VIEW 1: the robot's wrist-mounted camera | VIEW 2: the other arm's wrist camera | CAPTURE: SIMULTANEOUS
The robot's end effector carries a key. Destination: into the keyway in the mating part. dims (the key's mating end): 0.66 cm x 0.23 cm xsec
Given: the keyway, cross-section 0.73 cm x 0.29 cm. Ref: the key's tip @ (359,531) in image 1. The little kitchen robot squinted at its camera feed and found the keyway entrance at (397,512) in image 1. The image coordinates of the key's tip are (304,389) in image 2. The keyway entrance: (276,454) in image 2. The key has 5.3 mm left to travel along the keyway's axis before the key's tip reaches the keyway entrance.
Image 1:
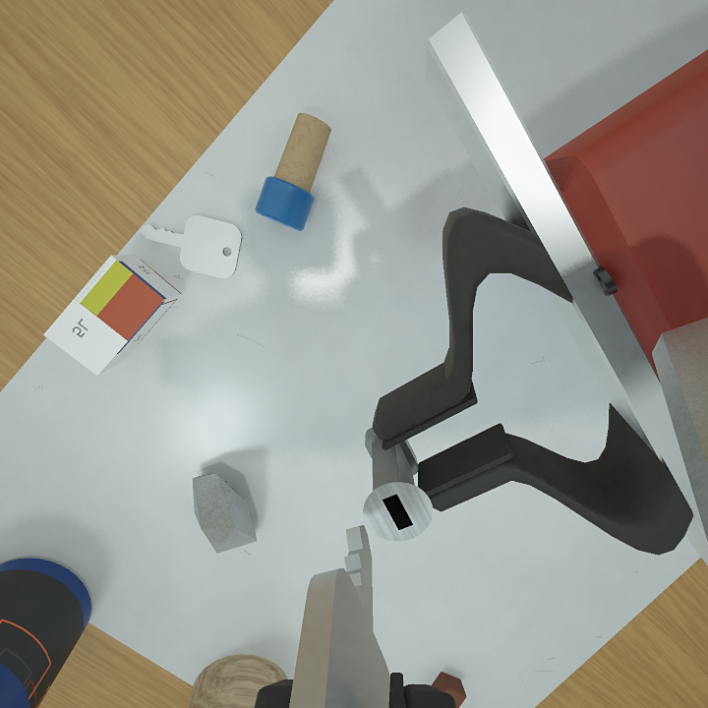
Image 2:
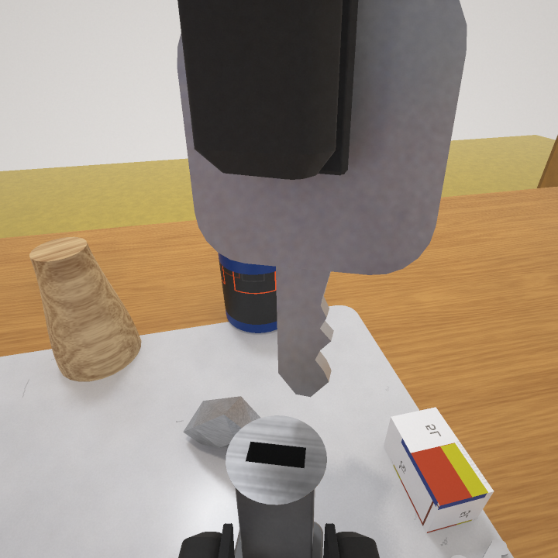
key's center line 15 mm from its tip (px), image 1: (357,604)
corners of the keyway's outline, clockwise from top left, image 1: (381,499), (396,493), (413,524), (398,530)
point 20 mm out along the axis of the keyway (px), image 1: (407,603)
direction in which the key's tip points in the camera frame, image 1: [0.03, -0.30, 0.95]
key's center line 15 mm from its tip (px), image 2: (306,289)
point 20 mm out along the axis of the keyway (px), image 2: (272,317)
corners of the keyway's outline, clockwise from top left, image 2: (250,441), (306,447), (304,468), (245,461)
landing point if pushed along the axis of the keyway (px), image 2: (304,418)
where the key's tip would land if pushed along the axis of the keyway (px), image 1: (359,511)
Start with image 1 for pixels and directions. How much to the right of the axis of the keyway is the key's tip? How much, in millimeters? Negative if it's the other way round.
-7
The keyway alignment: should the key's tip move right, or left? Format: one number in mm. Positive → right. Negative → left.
+7
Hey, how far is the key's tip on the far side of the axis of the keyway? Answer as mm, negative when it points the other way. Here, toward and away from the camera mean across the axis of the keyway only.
0
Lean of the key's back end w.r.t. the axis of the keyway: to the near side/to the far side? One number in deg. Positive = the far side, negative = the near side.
0
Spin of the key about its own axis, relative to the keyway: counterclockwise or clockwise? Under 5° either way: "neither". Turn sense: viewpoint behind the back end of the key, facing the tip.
clockwise
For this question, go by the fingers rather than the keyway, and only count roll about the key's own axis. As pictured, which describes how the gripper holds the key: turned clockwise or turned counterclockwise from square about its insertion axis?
It's held turned counterclockwise from square.
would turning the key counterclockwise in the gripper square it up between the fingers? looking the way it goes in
no
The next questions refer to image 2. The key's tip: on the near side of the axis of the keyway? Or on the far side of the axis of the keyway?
far side
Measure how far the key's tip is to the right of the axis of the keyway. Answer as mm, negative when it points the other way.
+4
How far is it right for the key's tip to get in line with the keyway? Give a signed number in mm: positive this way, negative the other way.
-4
